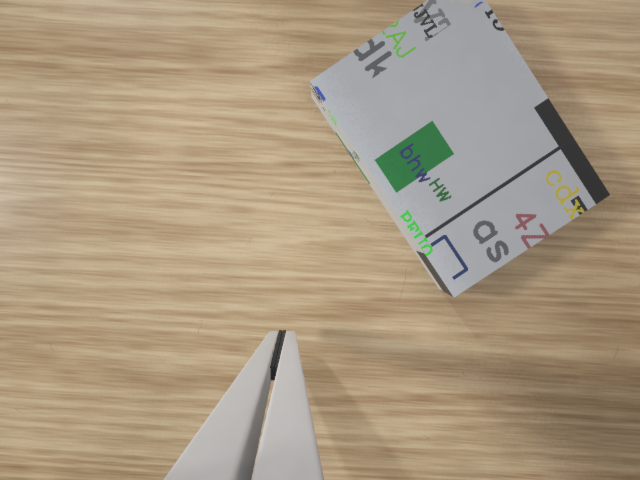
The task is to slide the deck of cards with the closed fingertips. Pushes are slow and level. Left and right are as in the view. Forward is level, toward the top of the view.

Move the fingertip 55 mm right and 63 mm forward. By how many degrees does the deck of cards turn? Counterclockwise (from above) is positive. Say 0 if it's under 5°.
0

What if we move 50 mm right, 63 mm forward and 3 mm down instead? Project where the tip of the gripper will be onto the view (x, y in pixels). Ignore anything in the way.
(410, 174)

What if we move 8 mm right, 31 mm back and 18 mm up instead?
(301, 437)
